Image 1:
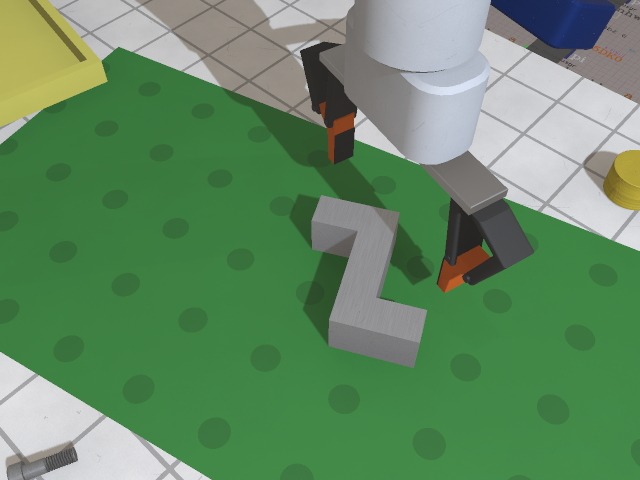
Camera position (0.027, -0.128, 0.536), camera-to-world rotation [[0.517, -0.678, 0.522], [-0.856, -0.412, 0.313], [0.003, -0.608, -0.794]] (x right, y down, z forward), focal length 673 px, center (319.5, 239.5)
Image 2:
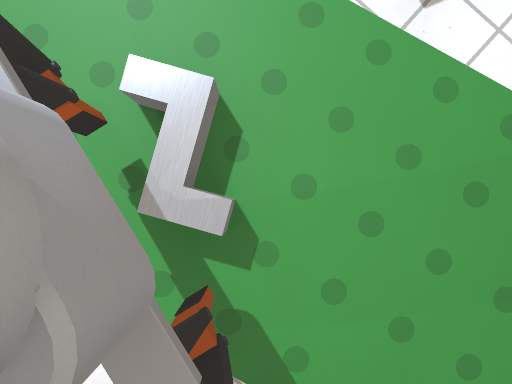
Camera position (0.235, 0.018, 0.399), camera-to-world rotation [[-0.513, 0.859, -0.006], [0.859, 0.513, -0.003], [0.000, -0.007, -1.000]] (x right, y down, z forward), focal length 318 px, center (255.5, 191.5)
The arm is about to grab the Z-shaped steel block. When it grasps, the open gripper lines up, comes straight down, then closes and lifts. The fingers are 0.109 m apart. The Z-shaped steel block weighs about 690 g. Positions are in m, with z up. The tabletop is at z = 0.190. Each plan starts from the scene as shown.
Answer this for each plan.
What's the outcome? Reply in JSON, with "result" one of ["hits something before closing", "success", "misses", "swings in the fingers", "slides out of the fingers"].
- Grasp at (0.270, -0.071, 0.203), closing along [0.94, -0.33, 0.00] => {"result": "hits something before closing"}
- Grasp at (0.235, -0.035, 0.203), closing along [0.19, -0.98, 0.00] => {"result": "success"}
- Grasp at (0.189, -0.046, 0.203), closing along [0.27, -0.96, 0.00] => {"result": "slides out of the fingers"}
